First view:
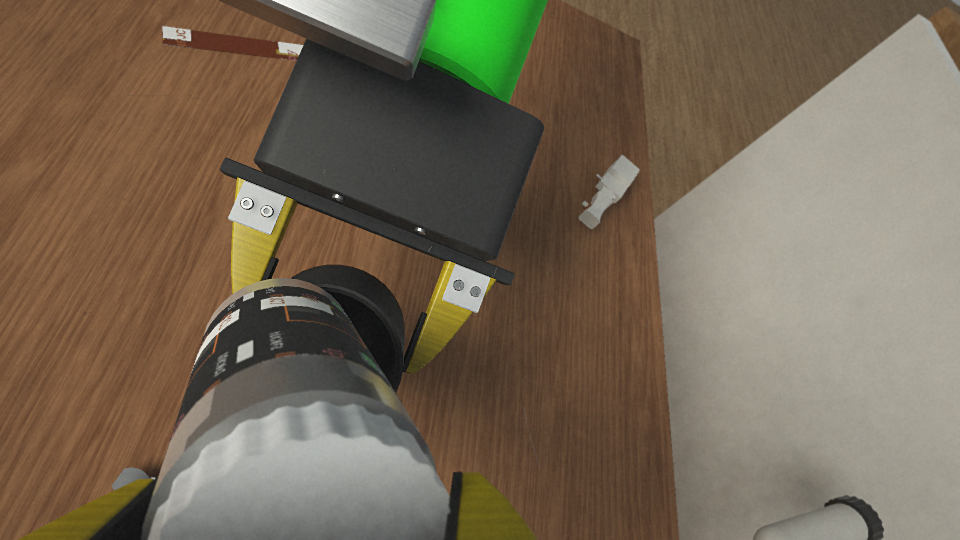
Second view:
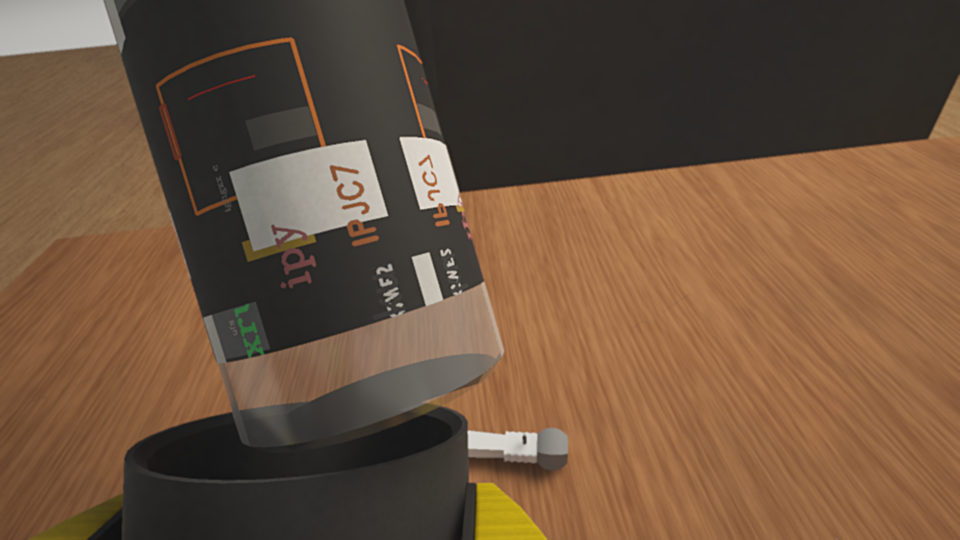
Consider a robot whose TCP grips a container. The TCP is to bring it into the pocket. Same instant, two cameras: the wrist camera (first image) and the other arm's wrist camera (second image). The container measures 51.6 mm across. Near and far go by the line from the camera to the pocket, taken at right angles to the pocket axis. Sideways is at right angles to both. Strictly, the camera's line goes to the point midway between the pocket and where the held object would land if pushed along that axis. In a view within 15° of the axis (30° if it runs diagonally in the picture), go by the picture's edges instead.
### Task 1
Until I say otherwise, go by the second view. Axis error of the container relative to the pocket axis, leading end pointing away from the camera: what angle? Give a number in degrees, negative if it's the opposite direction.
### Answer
2
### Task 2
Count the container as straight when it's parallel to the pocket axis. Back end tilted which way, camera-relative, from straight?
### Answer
Toward the camera.
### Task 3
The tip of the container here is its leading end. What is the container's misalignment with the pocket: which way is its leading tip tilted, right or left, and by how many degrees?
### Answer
Right, 16 degrees
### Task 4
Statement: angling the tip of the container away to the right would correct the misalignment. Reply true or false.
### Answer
false
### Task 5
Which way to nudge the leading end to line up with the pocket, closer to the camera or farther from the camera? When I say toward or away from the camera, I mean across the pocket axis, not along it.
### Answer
farther
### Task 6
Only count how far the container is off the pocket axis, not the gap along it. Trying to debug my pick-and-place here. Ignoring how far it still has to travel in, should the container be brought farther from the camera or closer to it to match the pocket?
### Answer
Farther
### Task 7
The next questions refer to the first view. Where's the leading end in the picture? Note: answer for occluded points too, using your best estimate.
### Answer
[281, 344]
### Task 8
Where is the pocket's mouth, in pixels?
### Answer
[320, 363]
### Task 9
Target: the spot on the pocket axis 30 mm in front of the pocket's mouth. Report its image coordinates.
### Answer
[304, 396]
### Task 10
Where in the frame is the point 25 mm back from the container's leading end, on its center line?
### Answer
[284, 368]
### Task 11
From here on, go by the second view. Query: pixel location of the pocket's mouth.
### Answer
[313, 428]
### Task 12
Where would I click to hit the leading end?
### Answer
[382, 394]
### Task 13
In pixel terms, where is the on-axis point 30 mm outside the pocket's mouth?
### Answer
[313, 284]
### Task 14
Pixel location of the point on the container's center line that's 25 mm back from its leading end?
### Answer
[345, 274]
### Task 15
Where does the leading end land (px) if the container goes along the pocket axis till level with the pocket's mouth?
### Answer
[382, 433]
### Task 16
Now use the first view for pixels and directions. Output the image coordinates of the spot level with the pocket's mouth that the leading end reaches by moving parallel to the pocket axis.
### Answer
[286, 338]
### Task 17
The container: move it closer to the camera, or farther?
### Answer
Farther
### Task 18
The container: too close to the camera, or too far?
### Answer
Too close
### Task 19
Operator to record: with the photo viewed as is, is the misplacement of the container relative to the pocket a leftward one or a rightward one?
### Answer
Leftward
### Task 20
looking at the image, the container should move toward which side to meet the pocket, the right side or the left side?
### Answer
the right side
